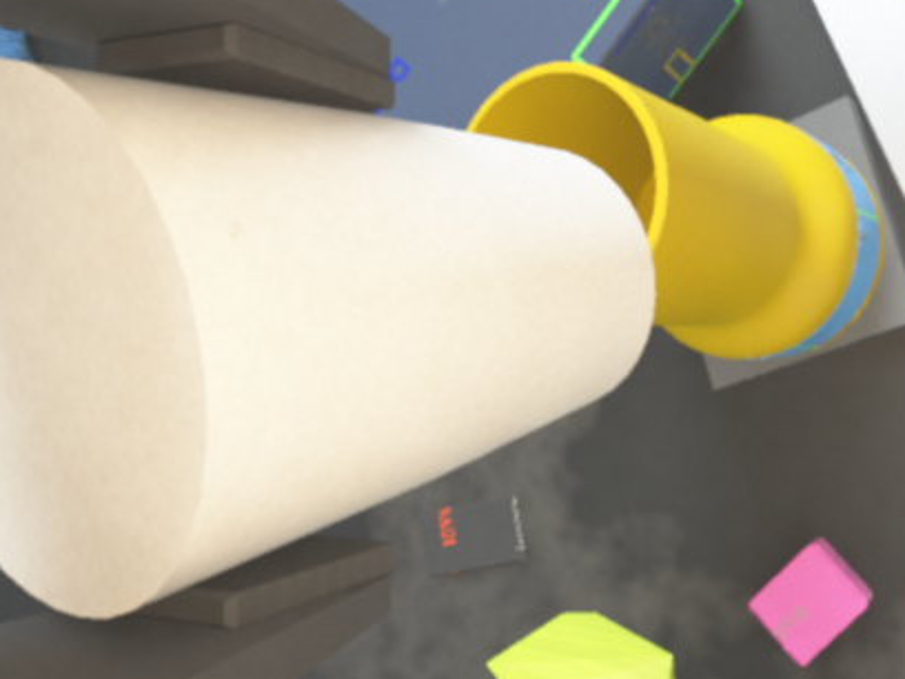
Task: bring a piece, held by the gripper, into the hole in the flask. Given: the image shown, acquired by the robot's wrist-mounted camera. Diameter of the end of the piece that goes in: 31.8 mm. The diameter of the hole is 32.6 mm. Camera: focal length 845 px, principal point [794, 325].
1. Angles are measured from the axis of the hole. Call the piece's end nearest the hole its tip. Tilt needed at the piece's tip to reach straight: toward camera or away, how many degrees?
Away, 2°

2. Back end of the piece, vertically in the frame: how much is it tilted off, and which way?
9°, down

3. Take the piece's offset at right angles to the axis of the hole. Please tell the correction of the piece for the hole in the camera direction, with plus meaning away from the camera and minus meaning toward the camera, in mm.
+15 mm

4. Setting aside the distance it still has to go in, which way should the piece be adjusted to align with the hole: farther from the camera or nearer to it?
Farther

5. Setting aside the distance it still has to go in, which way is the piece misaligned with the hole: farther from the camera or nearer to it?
Nearer

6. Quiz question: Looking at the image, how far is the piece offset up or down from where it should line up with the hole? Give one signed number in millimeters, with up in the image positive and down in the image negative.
-10 mm

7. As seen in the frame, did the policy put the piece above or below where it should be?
Below

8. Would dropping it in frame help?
No
